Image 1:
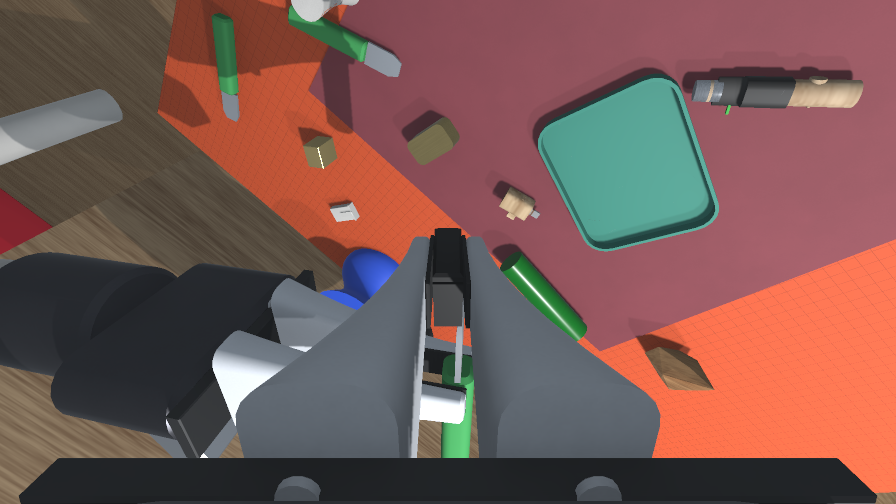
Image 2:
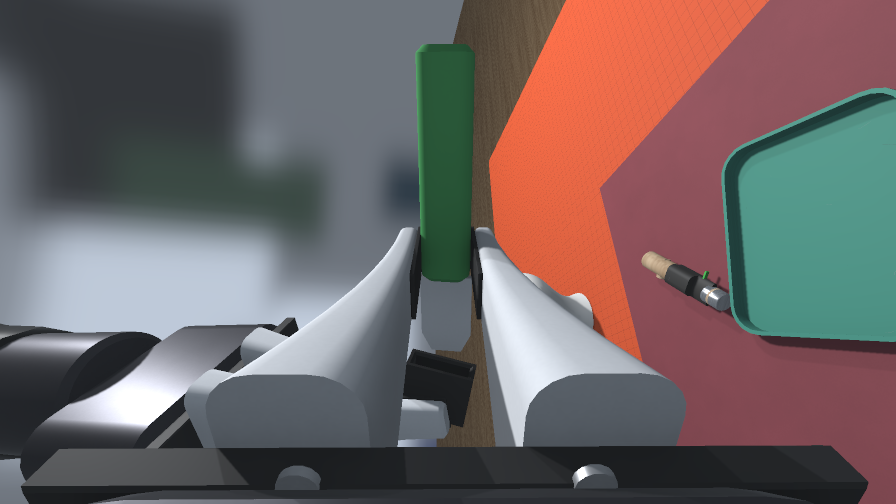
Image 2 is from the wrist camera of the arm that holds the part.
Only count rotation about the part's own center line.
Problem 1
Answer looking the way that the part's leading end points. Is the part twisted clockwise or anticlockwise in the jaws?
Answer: Clockwise
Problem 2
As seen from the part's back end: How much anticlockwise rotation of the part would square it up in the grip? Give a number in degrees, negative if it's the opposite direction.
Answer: 7.3
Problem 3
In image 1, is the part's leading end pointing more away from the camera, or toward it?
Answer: Toward
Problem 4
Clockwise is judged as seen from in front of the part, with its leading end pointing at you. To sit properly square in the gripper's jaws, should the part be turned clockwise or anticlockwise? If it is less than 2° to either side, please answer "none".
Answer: Clockwise
